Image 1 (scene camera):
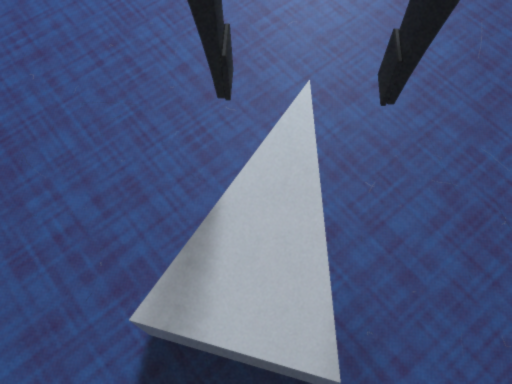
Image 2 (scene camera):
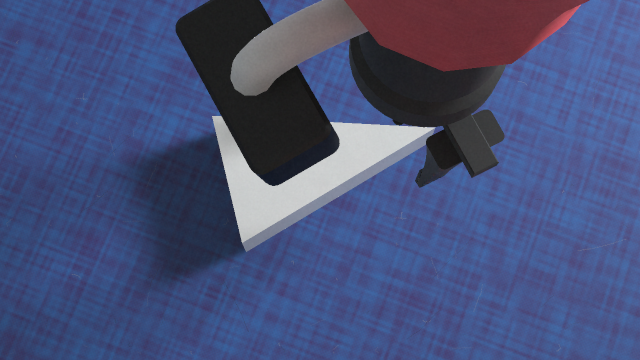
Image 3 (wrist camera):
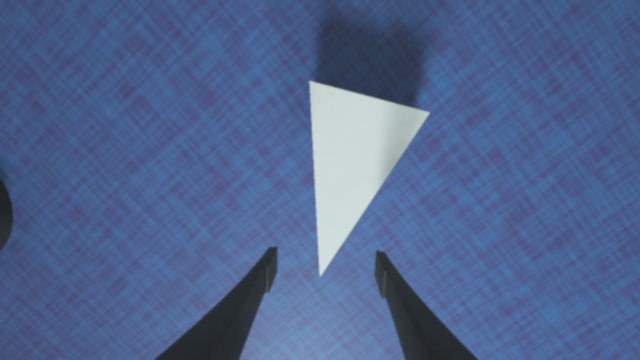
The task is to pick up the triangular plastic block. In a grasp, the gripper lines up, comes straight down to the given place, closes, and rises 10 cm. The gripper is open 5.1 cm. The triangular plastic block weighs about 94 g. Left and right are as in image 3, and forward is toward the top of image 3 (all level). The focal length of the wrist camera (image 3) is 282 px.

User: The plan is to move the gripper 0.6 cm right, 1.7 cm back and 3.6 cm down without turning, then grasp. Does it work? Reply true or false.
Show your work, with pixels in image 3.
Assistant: Open fingertips: (297, 259) and (375, 262)
Their height above the table: 1.1 cm
Way in: clear.
The fingers overlap it by 1.8 cm from their tips.
Width at the pads: 0.5 cm
Once gripped, the pads press on it about 15° from head-on.
Weight: about 94 g
Center of mass: (350, 159), 6.6 cm horizontally from the middle of where it's gripped
The pads can hold that.
Answer: true
